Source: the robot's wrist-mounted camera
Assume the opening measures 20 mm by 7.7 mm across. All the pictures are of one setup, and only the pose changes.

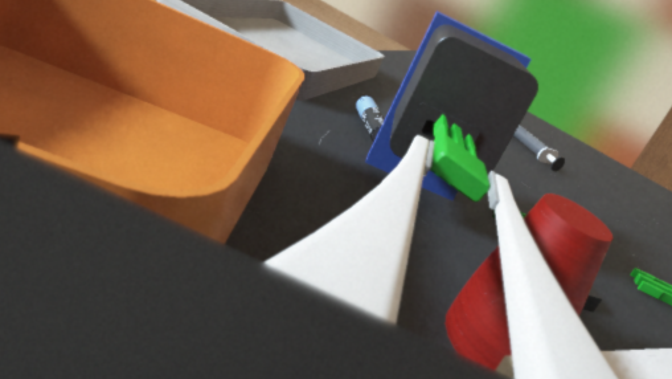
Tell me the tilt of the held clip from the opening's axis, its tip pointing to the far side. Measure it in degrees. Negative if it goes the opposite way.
-0.5

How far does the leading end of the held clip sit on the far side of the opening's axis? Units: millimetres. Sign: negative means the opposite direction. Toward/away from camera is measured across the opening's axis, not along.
-7.0

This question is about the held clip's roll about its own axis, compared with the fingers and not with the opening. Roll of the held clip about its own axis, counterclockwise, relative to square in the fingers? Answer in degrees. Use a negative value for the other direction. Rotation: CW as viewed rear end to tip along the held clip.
-12.0

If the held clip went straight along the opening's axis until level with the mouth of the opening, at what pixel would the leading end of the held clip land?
(450, 118)

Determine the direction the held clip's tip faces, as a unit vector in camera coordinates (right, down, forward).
[0.00, -0.32, 0.95]

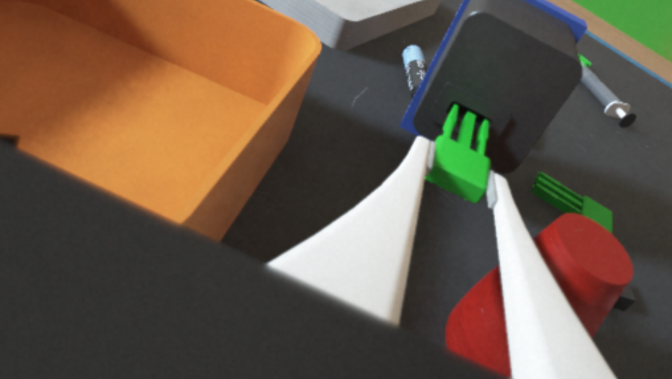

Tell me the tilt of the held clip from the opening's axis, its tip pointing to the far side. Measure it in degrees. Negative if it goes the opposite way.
0.0

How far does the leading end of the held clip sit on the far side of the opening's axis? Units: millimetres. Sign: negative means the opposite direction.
0.0

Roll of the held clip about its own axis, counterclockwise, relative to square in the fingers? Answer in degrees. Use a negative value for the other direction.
0.0

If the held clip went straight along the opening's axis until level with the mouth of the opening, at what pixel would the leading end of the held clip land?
(469, 116)

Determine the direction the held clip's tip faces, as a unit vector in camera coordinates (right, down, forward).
[0.17, -0.48, 0.86]

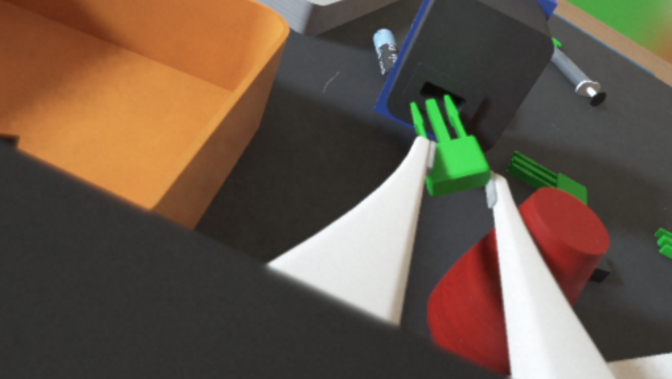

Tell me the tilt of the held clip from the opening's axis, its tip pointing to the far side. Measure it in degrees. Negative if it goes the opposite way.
-4.0

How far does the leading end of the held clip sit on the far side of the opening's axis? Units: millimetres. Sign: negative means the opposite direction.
2.3

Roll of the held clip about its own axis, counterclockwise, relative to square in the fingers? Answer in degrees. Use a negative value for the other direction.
32.1

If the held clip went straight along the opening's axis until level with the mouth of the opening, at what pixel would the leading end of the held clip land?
(431, 99)

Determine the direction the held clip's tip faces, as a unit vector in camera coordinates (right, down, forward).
[-0.21, -0.60, 0.77]

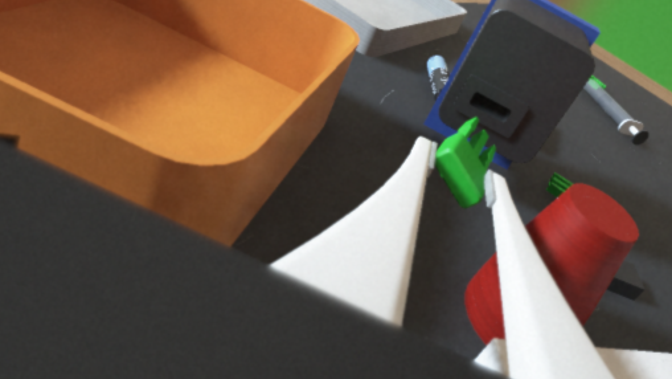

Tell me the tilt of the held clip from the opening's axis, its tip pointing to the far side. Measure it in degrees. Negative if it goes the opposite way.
6.0

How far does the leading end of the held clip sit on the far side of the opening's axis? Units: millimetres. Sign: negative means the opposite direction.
4.1

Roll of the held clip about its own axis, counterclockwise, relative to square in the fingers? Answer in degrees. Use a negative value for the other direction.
-30.2

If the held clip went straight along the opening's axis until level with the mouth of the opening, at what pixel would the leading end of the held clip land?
(486, 114)

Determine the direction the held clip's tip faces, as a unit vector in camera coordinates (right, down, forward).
[0.28, -0.29, 0.92]

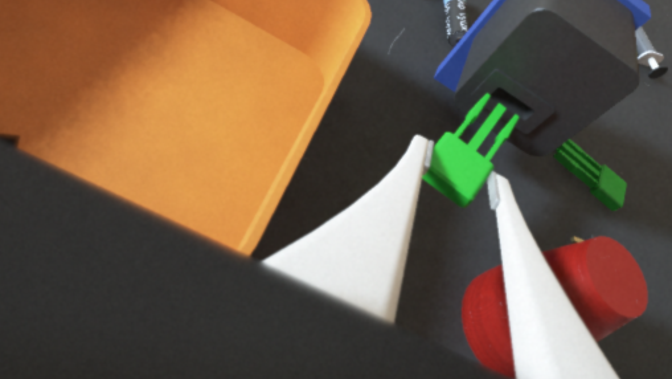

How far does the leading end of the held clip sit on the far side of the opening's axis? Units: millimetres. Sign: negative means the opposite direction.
-1.9

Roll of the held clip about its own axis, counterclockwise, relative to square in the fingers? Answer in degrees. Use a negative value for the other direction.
0.4

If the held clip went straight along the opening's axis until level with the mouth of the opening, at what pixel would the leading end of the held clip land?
(502, 98)

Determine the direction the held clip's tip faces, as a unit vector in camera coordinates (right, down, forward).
[0.51, -0.58, 0.64]

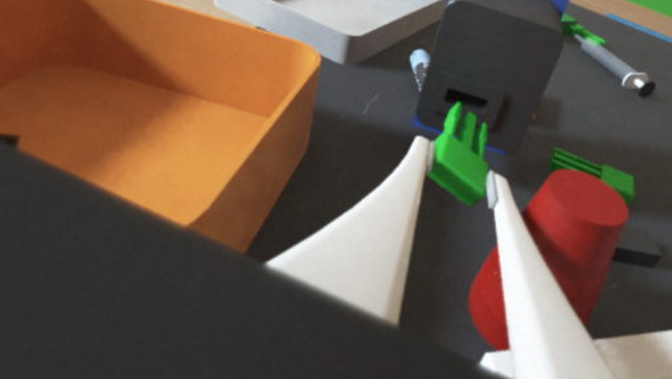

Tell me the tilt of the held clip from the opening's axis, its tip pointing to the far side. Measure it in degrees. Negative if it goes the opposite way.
0.0

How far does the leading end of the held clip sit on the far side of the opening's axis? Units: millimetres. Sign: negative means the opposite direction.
0.3

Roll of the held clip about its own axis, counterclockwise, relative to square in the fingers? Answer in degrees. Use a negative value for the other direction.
-13.5

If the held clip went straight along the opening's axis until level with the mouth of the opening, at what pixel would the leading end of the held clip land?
(471, 102)

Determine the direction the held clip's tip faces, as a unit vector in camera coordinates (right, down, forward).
[0.17, -0.48, 0.86]
